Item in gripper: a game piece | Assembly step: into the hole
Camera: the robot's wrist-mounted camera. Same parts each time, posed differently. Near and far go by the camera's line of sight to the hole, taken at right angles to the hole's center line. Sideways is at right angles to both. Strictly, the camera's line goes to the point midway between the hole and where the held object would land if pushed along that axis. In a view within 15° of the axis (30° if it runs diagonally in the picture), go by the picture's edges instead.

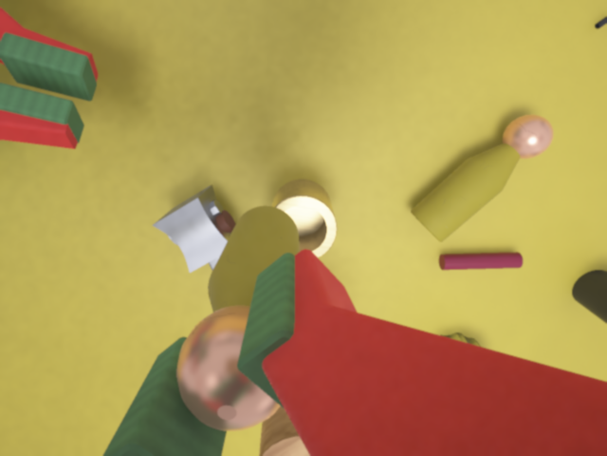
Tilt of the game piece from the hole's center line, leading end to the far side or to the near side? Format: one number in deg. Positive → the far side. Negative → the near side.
+1
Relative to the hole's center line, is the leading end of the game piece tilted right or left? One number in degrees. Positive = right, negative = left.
-1
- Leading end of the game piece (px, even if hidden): [266, 236]
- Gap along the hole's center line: 28.7 mm

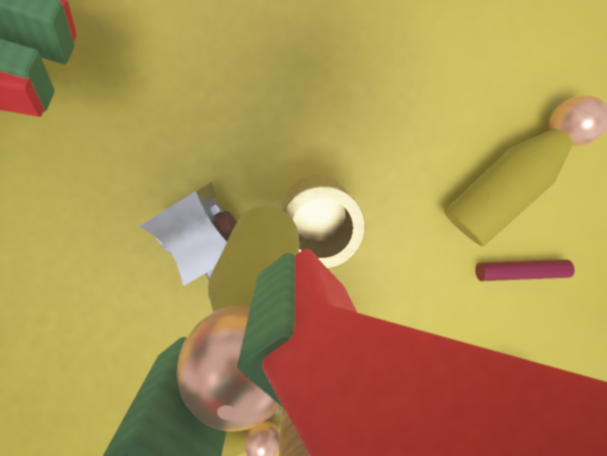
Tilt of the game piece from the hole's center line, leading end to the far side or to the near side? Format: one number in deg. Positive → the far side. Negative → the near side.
-4
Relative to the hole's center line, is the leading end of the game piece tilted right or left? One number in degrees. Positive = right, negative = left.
0
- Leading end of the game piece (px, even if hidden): [266, 236]
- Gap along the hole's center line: 6.3 mm

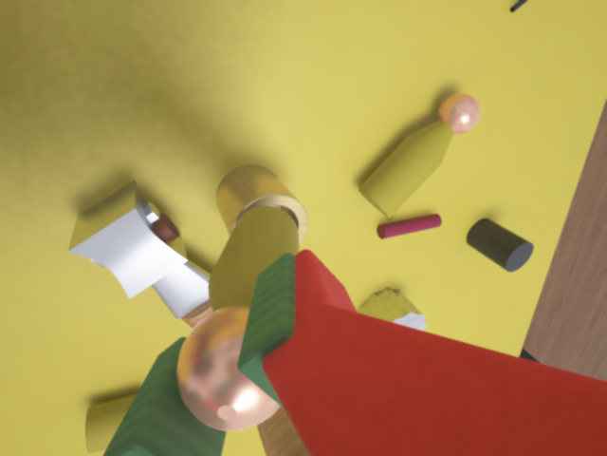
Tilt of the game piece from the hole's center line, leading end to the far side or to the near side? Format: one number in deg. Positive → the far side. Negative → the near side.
+20
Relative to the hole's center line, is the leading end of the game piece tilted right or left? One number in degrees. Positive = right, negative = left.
+14
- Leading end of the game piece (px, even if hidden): [266, 236]
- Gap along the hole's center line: 12.2 mm

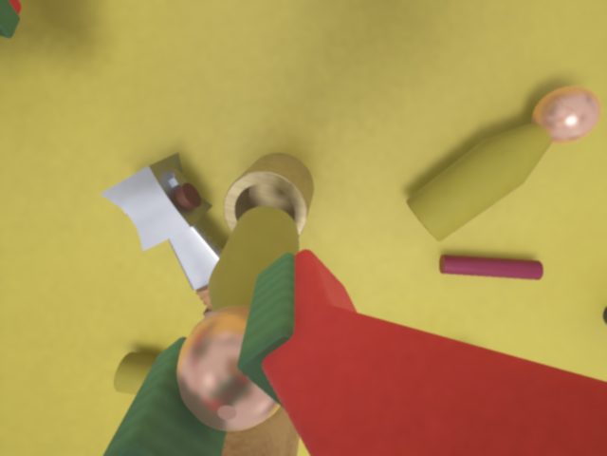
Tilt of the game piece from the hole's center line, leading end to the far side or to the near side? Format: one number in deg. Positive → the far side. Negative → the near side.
+7
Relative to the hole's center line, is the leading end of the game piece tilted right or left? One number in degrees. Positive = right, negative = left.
-4
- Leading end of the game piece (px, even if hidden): [266, 236]
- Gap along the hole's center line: 10.2 mm
